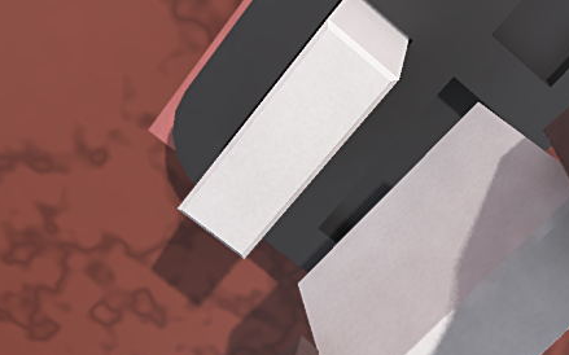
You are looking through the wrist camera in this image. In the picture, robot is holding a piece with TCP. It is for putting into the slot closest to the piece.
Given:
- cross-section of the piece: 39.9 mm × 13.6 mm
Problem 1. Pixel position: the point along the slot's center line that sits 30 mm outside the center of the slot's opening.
[403, 243]
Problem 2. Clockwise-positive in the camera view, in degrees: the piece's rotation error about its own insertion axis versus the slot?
6.1°
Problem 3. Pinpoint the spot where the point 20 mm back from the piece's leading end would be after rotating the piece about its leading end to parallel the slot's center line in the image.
[407, 276]
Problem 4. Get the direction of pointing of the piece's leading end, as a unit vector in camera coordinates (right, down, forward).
[-0.22, -0.40, 0.89]
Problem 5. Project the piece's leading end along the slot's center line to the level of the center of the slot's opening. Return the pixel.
[419, 159]
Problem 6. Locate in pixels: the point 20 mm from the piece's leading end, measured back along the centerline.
[451, 273]
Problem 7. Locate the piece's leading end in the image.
[413, 219]
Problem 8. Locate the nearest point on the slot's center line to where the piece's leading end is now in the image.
[403, 243]
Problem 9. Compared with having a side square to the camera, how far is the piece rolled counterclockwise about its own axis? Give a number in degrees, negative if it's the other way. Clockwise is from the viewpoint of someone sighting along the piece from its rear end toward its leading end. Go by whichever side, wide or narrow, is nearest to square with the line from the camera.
11.5
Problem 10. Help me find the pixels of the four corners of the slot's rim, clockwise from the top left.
[453, 76], [512, 127], [373, 271], [317, 228]
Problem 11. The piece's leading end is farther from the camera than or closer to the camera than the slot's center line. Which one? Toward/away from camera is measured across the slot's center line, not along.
closer
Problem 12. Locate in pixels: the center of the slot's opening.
[411, 179]
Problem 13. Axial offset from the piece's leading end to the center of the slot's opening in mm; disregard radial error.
29.7 mm
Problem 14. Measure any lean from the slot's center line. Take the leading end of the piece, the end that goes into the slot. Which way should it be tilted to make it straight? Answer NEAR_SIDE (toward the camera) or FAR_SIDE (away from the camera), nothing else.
NEAR_SIDE
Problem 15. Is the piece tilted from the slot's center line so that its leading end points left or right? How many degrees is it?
17.3° left
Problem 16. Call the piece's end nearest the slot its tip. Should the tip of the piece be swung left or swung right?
It should be swung right.
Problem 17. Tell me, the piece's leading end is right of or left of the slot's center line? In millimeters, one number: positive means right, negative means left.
1.2
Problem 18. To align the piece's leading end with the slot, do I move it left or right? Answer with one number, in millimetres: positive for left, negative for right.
1.2
